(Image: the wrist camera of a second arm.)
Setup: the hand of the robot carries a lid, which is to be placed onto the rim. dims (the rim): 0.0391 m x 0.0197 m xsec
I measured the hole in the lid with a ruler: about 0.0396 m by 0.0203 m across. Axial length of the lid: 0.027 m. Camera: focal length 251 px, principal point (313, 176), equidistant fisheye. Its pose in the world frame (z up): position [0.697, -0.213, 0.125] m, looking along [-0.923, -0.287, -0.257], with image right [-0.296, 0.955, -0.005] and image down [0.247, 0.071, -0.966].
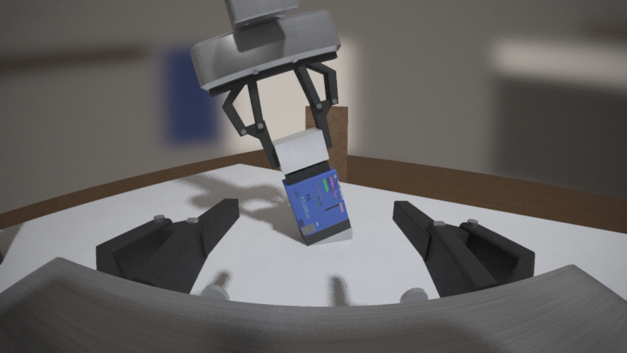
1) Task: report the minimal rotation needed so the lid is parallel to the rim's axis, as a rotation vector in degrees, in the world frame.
[2, -2, -1]
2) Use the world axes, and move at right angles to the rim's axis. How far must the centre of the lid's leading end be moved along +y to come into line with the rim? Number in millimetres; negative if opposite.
2.4
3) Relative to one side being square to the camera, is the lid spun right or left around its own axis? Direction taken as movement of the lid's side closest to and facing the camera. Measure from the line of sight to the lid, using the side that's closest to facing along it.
Right
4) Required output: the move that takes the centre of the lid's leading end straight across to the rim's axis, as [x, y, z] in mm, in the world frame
[4.4, 2.4, -0.1]
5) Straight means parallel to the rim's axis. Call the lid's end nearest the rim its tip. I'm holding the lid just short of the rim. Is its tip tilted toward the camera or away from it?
Away from the camera.
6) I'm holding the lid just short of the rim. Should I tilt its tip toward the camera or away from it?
Toward the camera.
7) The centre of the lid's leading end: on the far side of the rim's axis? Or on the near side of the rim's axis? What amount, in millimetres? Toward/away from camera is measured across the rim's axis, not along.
Hard to tell from this view: somewhere between 6.0 mm to the near side and 9.0 mm to the far side. A closer look or another angle would help.
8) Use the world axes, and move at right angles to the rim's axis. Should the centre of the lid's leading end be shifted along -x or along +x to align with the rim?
+x
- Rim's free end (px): (304, 166)
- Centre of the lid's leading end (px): (303, 163)
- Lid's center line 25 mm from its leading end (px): (296, 138)
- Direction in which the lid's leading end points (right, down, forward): [0.25, 0.89, 0.37]
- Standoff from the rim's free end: 1.6 mm
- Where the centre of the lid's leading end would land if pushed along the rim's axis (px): (304, 165)
